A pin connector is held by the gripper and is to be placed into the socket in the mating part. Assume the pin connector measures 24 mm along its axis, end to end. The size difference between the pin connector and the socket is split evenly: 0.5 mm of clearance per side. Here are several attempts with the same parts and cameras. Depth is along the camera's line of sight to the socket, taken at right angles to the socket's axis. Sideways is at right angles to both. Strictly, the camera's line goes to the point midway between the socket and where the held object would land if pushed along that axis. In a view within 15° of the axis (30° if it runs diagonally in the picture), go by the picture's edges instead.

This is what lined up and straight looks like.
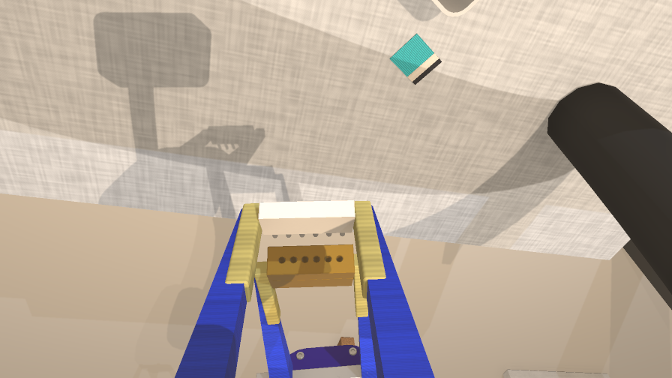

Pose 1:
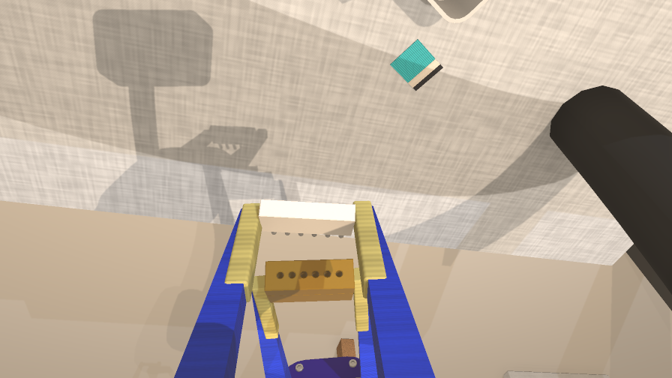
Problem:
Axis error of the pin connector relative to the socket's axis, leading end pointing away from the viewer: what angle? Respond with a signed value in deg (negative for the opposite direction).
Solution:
1.6

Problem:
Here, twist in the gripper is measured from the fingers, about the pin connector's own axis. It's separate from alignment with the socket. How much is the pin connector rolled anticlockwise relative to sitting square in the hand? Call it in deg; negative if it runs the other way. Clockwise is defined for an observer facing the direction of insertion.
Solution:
-4.1

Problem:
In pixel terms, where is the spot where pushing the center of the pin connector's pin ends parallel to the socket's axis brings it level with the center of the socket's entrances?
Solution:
(309, 257)

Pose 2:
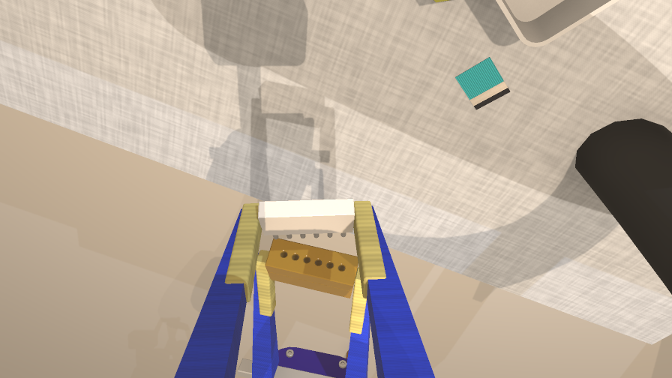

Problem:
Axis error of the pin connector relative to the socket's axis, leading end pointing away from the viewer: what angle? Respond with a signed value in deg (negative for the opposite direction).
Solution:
-2.3

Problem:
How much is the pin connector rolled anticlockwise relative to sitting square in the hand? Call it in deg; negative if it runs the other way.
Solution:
0.0

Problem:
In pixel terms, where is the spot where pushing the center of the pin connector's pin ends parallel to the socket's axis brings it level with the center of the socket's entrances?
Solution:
(311, 255)

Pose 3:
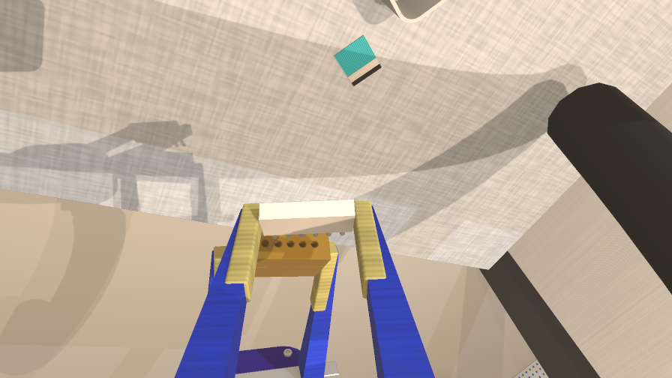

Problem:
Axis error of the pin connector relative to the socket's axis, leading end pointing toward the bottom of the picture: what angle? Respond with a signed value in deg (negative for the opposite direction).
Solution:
-2.7

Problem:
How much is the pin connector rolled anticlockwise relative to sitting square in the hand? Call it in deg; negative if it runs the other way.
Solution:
1.1

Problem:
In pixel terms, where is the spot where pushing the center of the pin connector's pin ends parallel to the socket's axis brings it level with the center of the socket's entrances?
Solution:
(299, 247)

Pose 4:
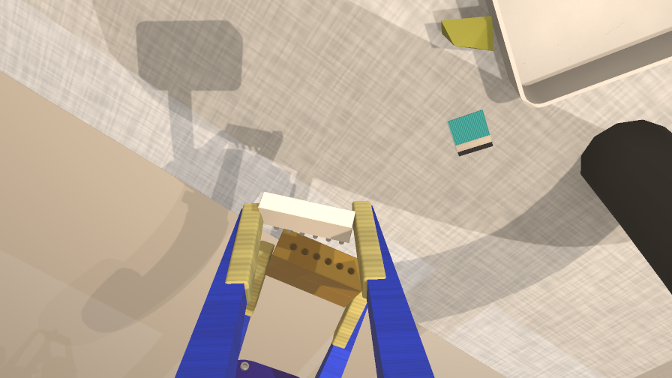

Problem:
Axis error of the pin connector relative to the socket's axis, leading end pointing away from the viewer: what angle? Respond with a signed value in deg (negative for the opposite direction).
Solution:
10.7

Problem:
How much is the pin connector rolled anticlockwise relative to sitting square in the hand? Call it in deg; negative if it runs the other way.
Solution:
-15.0

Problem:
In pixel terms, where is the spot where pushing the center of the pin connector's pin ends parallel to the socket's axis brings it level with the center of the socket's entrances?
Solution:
(301, 248)

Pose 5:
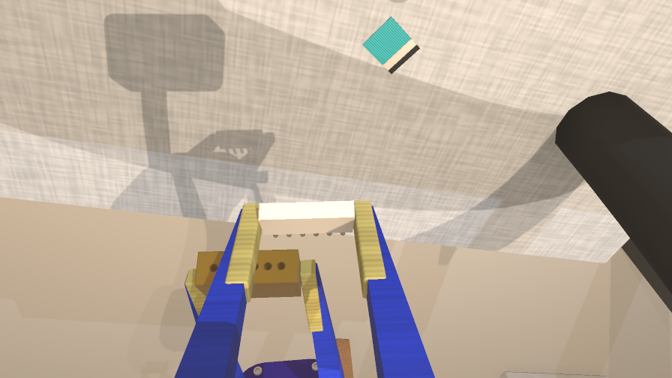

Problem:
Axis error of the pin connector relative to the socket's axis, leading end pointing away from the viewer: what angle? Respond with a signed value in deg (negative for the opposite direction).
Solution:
1.1

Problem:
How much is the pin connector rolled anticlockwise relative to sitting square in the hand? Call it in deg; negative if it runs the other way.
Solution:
0.0

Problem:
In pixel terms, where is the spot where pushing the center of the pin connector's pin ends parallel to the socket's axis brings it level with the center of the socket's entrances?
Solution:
(309, 239)
